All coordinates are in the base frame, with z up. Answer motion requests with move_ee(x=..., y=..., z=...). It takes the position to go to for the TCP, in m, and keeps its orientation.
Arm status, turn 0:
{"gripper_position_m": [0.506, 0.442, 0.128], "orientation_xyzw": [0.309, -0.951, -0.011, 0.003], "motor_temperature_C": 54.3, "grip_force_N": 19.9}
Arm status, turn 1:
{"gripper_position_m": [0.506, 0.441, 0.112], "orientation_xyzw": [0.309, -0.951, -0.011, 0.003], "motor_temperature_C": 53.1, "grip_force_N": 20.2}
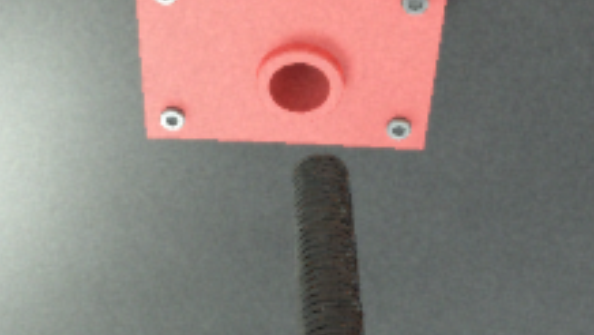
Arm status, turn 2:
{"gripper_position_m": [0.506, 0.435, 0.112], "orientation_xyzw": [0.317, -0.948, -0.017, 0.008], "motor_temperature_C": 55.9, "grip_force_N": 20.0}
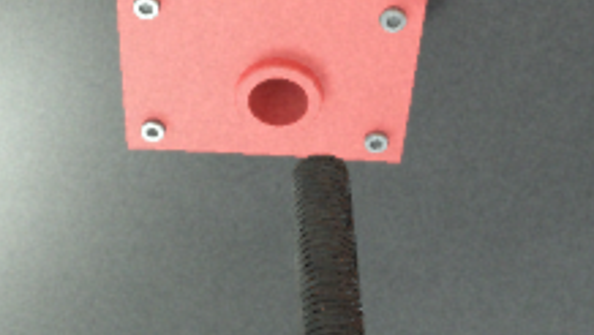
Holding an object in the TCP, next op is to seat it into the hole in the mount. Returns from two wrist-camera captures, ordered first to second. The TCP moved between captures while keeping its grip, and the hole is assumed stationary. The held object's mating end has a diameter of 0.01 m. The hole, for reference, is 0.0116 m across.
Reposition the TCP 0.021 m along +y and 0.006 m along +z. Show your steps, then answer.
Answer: Now at [0.506, 0.435, 0.112]
Move by [0.000, 0.021, 0.006]
x: 0.506 + 0.000 = 0.506
y: 0.435 + 0.021 = 0.456
z: 0.112 + 0.006 = 0.118
So: move_ee(x=0.506, y=0.456, z=0.118)
